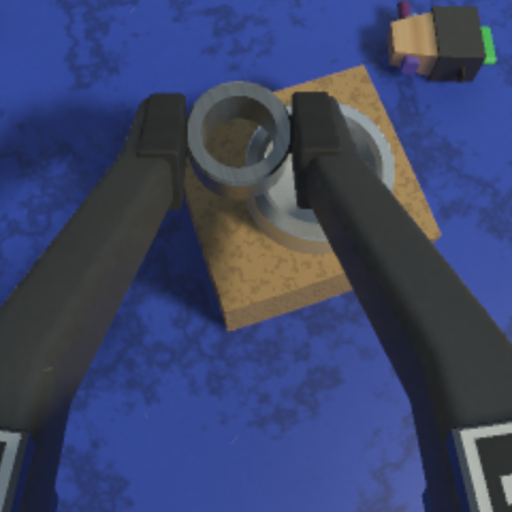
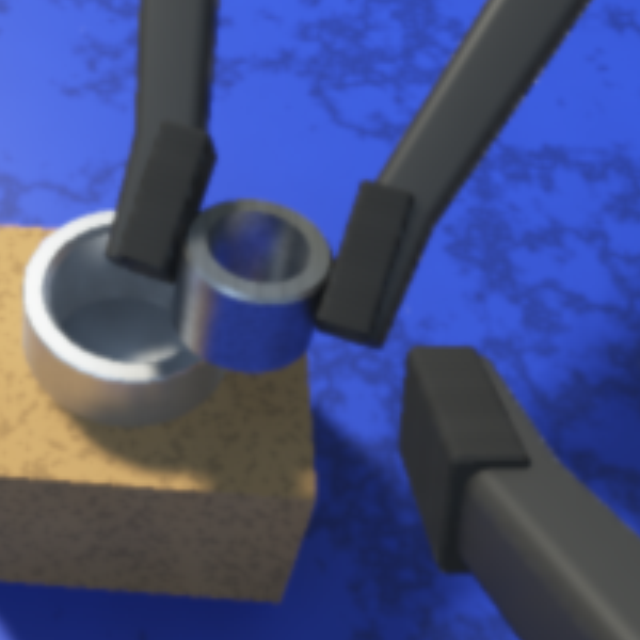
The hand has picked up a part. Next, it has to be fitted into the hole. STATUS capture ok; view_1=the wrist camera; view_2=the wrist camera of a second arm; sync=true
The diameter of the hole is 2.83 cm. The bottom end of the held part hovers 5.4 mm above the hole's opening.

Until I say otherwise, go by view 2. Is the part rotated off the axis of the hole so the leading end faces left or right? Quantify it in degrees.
Left, 1°
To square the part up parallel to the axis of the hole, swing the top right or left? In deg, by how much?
Left, 1°
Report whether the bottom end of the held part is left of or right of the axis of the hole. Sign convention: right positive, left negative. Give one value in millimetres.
19
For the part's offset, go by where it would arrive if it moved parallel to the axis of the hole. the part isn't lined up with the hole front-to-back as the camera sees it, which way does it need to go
back, away from the camera
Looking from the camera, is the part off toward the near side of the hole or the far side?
Near side
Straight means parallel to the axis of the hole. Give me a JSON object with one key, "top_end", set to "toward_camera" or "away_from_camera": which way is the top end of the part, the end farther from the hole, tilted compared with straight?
{"top_end": "away_from_camera"}
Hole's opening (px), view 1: (320, 166)
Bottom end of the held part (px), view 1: (239, 151)
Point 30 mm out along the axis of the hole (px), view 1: (335, 114)
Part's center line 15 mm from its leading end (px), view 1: (238, 132)
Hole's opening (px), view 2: (131, 290)
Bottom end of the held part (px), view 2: (242, 317)
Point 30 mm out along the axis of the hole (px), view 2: (142, 169)
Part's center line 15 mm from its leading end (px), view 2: (257, 251)
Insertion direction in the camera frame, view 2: [-0.04, 0.66, 0.75]
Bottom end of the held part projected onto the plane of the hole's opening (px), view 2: (238, 336)
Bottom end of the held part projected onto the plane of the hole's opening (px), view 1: (239, 159)
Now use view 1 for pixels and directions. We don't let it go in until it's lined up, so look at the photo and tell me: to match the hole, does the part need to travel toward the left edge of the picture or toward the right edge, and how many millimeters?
Toward the right edge, 20 mm
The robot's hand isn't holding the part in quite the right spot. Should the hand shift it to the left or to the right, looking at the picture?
It should shift it to the right.
